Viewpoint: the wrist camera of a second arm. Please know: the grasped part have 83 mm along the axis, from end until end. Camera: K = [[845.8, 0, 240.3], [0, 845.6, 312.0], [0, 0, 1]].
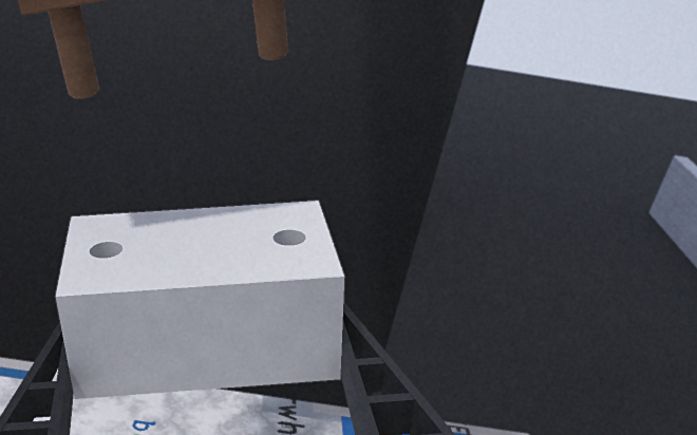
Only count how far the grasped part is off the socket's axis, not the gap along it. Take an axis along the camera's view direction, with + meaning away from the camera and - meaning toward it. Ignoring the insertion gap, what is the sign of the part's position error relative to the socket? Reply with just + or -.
+
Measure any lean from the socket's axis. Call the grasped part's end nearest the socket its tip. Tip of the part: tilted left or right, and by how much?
Right by 5°
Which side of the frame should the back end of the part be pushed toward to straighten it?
Right
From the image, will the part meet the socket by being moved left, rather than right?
No
